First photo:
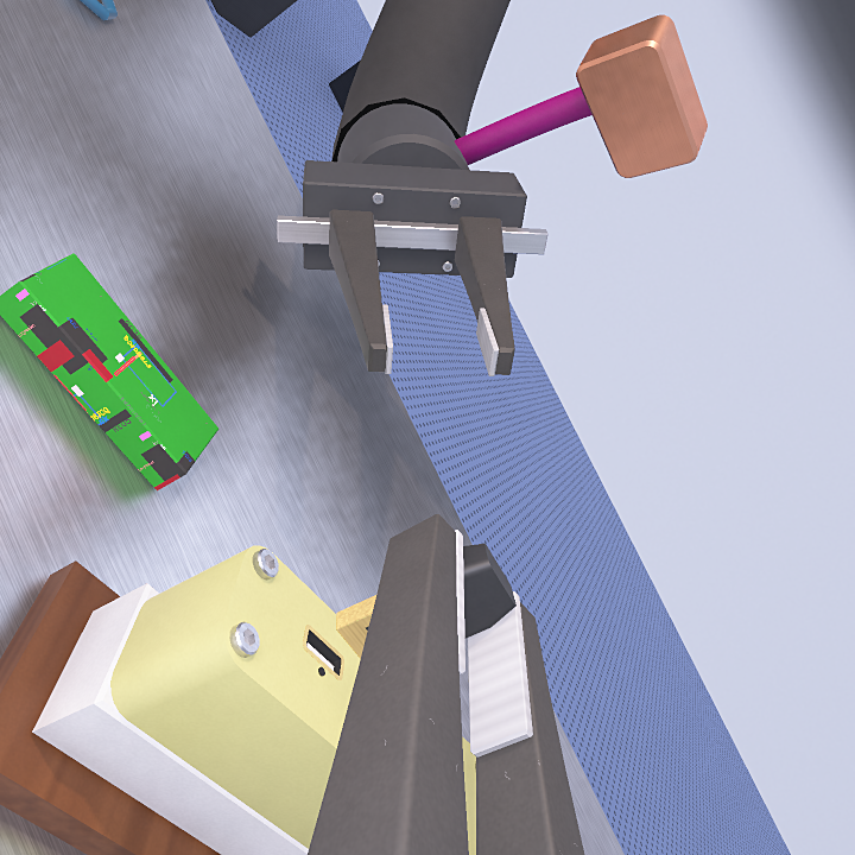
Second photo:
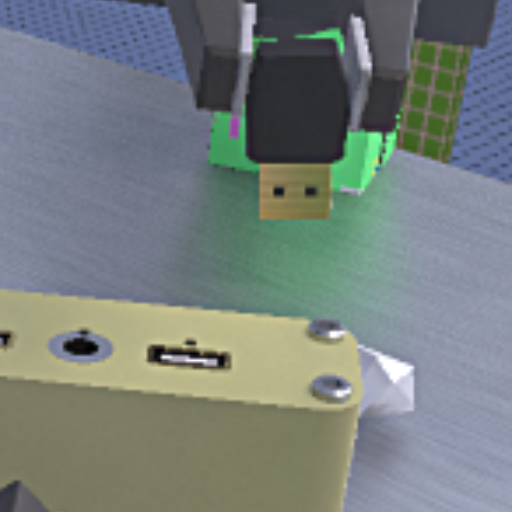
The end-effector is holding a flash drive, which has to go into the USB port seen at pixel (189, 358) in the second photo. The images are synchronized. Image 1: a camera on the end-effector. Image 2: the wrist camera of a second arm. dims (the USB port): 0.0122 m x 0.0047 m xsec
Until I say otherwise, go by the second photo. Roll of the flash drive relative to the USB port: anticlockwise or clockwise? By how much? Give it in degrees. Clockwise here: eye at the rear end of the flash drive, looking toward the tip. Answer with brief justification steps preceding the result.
Across its tip, its midline runs from (258, 213) to (329, 213)
Matched to the USB port, that would run from (258, 213) to (329, 213)
So it's rolled about 0°
So: 0 degrees
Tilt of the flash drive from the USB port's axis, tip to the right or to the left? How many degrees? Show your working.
Tip at (294, 213)
30 mm back along its center line: (297, 52)
If it were straight, that would be at (318, 44)
The difference has a component of 20.0 px to the left
At about 6.28 px/mm, that's 20.0 / 6.28 = 3.2 mm
Its rear end leans asin(3.2 / 30) = 6° that way, so its tip points to the right
So: right, 6 degrees
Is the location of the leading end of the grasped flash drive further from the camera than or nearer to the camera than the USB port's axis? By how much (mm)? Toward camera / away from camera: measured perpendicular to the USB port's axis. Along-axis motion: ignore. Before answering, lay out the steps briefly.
The second photo: tip at (294, 213), USB port at (189, 358)
The first photo: tip at (351, 640), USB port at (324, 652)
Let g be the gap along the axis, d the offset away from the second photo's camera, and s the offset to the right in the second photo
s ≈ 14.6 mm
In the second photo it looks 26.8 mm out along the axis: 0.88 g + 0.48 d - 0.02 s = 26.8
In the first photo it looks 5.5 mm out along the axis: 0.84 g - 0.42 d - 0.35 s = 5.5
Solving: g = 21.3 mm, d = 17.4 mm
So: further, 17.4 mm
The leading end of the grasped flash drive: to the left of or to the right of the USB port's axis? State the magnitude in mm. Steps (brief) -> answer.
Tip at (294, 213), USB port at (189, 358)
Gap along the axis ≈ 21.2 mm
Pushed straight in, it lands at (278, 322)
Its miss has a component of 84.1 px to the right
Scale that way ≈ 5.77 px/mm
Offset = 84.1 / 5.77 = 14.6 mm
So: right, 14.6 mm
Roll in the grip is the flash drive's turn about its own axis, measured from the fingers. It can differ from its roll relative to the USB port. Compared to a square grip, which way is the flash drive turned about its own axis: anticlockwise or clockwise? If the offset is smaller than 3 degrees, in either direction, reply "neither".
neither
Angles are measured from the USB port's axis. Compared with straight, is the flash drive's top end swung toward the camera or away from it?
The top end is swung toward the camera.
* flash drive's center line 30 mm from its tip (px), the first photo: (495, 576)
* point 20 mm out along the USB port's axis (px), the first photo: (397, 621)
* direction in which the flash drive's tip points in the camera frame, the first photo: [-0.89, 0.43, 0.16]
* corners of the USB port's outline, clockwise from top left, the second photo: (154, 347), (225, 355), (225, 368), (152, 361)
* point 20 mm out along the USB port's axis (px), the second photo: (201, 252)
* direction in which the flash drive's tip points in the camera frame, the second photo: [0.08, 0.80, 0.60]
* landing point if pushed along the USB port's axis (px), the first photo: (265, 678)
